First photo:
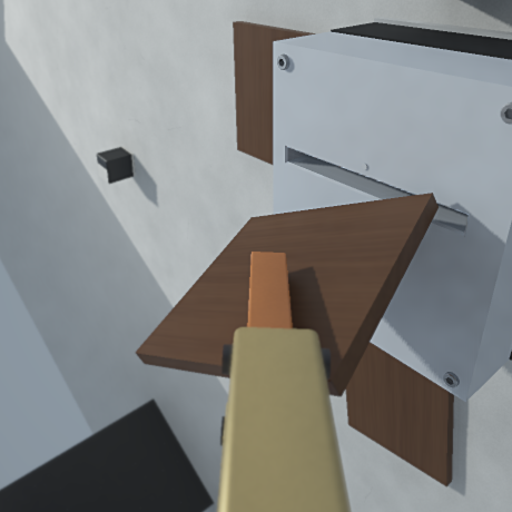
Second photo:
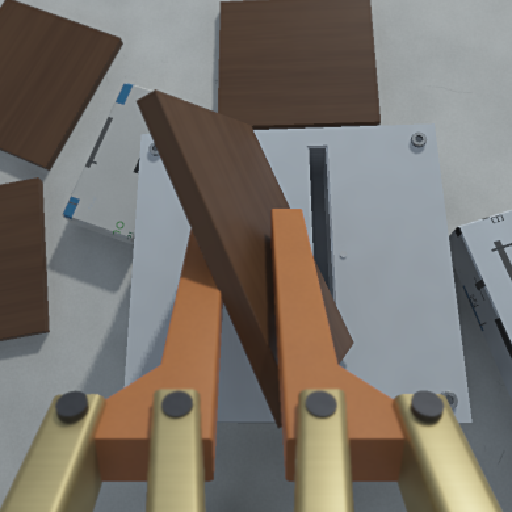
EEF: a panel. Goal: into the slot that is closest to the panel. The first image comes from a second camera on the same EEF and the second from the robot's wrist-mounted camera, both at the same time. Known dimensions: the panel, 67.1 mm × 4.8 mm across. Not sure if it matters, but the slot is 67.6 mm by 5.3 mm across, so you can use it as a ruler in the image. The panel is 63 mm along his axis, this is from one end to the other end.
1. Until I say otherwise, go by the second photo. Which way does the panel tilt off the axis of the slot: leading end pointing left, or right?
Right

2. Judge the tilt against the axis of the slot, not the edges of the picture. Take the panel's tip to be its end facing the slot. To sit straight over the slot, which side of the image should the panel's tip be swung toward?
Left

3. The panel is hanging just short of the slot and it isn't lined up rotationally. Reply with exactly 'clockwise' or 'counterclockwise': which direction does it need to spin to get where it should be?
clockwise

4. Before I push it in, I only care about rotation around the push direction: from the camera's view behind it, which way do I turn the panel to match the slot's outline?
Clockwise

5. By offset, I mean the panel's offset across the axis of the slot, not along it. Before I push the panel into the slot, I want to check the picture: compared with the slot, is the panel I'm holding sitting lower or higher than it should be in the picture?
higher

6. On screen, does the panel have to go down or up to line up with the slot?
Down

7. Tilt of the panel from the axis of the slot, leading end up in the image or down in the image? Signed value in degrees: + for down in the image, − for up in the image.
-16.6

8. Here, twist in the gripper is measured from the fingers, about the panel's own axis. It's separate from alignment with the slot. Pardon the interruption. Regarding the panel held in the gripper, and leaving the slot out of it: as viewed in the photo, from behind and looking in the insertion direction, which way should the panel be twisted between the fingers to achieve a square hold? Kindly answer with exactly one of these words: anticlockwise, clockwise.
clockwise

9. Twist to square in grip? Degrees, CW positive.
+25.6°
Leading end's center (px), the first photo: (332, 212)
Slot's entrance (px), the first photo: (363, 184)
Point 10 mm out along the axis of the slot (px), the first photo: (341, 194)
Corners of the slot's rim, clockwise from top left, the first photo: (286, 147), (466, 215), (463, 233), (286, 161)
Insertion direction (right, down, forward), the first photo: [0.75, -0.33, 0.57]
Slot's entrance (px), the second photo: (322, 254)
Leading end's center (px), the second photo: (293, 233)
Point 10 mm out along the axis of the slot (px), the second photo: (323, 246)
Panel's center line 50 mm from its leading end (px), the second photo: (235, 245)
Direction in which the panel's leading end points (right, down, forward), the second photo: [0.32, 0.07, 0.95]
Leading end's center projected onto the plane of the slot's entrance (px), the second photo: (293, 240)
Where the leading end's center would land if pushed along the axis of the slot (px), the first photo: (350, 204)
